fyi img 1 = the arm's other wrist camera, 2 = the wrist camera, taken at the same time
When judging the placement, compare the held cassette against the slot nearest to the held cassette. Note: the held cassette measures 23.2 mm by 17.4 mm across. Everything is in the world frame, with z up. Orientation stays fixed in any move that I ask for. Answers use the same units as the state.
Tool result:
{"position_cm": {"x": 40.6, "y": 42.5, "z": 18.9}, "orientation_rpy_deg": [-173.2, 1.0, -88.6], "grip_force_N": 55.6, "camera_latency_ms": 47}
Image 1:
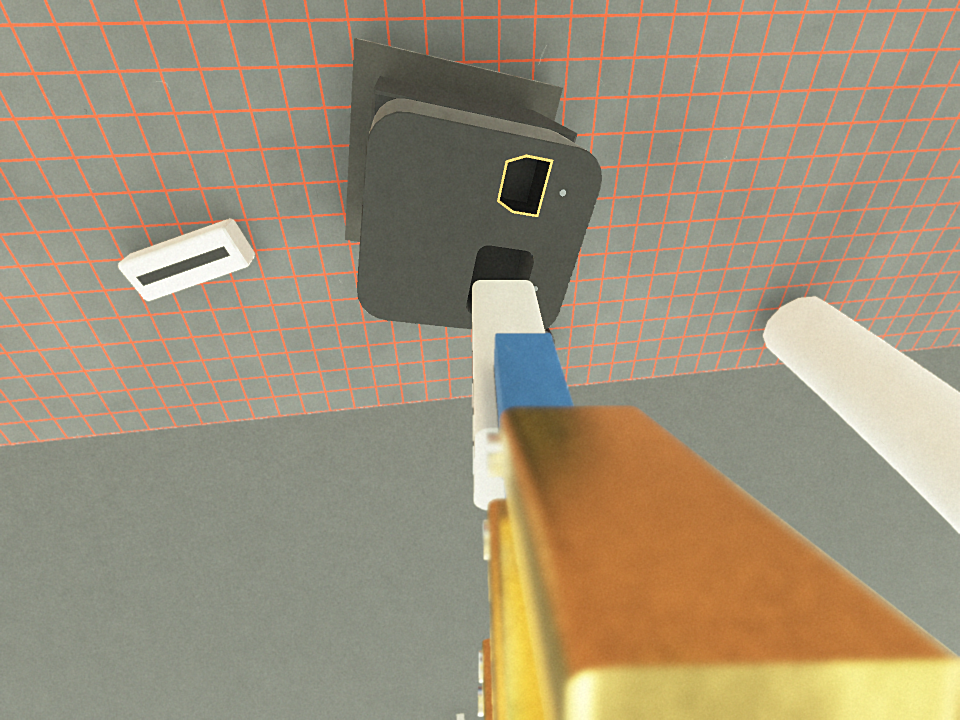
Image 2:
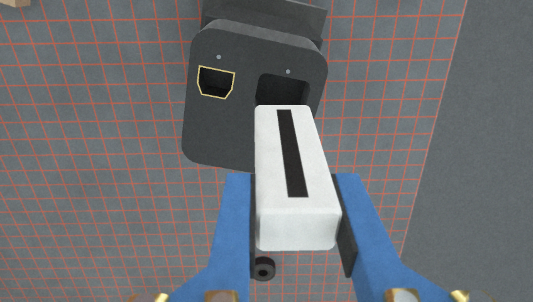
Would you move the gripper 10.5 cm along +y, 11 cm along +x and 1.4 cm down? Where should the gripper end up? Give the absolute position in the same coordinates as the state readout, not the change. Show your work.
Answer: Now at {"x": 40.6, "y": 42.5, "z": 18.9}
Move by {"x": 11.0, "y": 10.5, "z": -1.4}
x: 40.6 + 11.0 = 51.6
y: 42.5 + 10.5 = 53.0
z: 18.9 - 1.4 = 17.5
Answer: {"x": 51.6, "y": 53.0, "z": 17.5}
